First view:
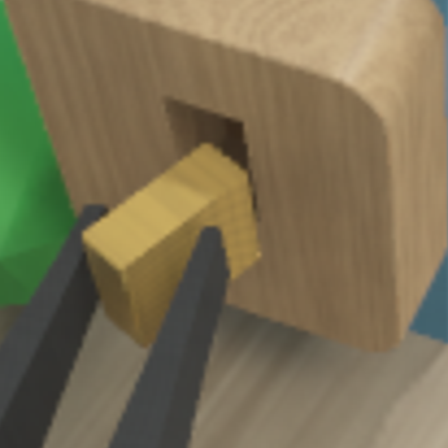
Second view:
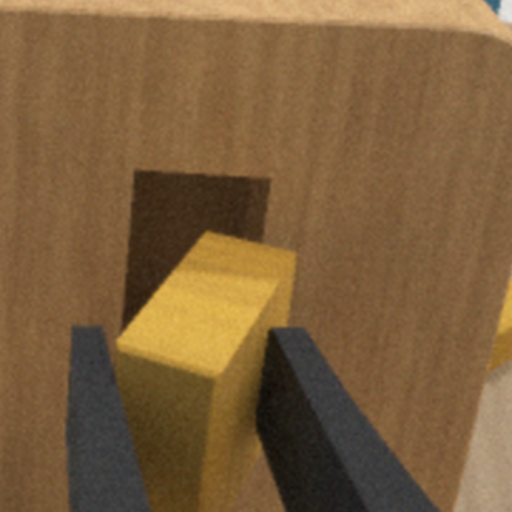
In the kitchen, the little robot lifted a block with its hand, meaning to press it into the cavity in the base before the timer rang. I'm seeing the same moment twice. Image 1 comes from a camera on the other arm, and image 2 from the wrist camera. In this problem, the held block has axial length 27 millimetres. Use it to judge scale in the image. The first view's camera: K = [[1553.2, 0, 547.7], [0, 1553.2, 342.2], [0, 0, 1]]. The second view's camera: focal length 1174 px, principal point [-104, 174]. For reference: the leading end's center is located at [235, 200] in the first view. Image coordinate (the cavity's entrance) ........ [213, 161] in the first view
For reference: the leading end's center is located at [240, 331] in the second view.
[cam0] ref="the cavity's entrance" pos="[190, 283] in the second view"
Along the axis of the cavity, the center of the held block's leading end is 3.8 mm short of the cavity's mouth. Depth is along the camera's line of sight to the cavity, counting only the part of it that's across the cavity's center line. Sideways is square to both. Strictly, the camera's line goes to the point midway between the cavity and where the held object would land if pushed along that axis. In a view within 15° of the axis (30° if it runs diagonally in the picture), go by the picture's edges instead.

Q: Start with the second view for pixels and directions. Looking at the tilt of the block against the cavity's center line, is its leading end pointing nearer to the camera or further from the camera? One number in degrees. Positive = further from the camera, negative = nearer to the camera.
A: 5
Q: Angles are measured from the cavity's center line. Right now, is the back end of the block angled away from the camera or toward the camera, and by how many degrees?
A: Toward the camera, 5 degrees
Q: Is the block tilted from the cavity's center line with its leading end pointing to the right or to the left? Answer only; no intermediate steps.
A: right
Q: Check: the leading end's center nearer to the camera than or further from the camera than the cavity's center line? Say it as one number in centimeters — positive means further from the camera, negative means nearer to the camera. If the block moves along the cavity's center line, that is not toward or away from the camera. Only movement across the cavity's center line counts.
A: 0.44
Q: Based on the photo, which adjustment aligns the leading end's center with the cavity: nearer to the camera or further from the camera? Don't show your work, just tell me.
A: nearer
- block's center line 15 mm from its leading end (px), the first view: [169, 251]
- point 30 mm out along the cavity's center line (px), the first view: [128, 296]
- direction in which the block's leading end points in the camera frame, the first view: [0.65, -0.61, 0.45]
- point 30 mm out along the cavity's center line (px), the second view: [201, 449]
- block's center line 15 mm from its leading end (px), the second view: [196, 398]
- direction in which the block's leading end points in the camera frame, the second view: [0.52, -0.35, 0.78]
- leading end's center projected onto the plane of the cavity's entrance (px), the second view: [238, 313]
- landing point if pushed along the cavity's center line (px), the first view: [245, 184]
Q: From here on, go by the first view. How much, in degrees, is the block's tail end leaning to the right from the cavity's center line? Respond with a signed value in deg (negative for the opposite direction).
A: -19
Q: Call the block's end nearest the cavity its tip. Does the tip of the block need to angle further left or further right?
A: Further left
